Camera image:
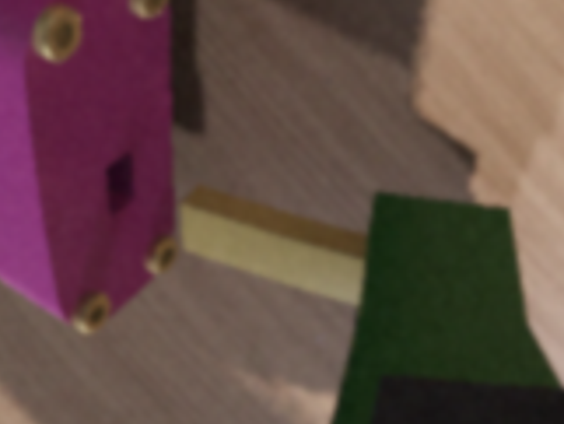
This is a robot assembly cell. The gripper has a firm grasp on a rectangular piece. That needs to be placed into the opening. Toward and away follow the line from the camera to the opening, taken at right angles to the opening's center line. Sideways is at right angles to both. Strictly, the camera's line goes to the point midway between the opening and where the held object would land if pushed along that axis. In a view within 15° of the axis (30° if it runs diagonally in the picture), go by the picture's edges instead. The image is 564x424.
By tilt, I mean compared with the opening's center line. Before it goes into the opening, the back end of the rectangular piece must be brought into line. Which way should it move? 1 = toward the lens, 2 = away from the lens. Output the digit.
1
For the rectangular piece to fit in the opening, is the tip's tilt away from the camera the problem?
No
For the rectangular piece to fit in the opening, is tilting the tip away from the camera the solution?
Yes
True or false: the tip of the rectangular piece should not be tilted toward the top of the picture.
False
